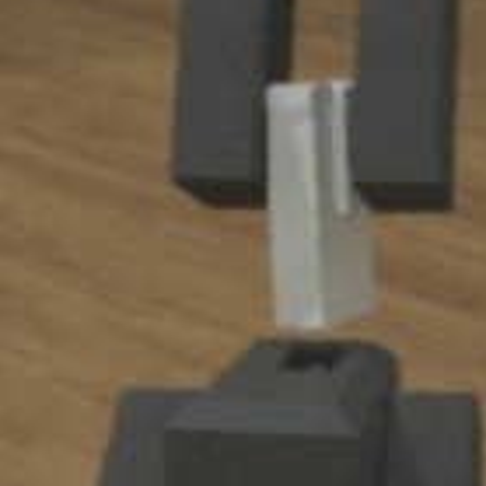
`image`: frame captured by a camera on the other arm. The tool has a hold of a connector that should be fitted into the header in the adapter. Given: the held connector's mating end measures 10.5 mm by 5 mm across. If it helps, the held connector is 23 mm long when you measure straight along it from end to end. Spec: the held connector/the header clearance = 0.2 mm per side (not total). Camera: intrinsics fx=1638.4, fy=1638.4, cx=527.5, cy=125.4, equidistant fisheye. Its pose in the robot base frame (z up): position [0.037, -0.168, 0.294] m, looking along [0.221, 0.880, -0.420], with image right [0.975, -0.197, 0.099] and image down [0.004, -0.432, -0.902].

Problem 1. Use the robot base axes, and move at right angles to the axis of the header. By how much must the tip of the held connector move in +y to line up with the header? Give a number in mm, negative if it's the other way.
-6.9

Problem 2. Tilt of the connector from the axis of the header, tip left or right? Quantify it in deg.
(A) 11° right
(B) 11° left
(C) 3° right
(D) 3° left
C

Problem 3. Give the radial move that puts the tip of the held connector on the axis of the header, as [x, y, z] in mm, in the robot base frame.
[-2.1, -6.9, 2.9]

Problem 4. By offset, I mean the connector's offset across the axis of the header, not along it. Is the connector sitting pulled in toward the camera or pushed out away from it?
Pushed out away from the camera, 7.6 mm.

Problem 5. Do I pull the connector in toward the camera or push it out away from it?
Pull it in toward the camera, 7.6 mm.

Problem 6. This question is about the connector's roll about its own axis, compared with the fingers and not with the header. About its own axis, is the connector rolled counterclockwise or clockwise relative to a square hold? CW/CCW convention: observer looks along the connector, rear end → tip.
Clockwise

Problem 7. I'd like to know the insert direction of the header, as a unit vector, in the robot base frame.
[0.00, -0.39, -0.92]

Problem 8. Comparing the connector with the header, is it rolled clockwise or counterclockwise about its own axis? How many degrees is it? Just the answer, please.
Clockwise, 20°

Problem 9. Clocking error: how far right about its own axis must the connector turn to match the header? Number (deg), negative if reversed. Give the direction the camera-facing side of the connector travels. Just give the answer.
20
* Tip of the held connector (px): x=326, y=321
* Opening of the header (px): x=311, y=358
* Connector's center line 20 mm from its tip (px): x=315, y=114
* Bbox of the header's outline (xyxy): [273, 347, 348, 371]
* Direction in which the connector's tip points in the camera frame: [0.04, 1.00, 0.04]
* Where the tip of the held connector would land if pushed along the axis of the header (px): x=326, y=344
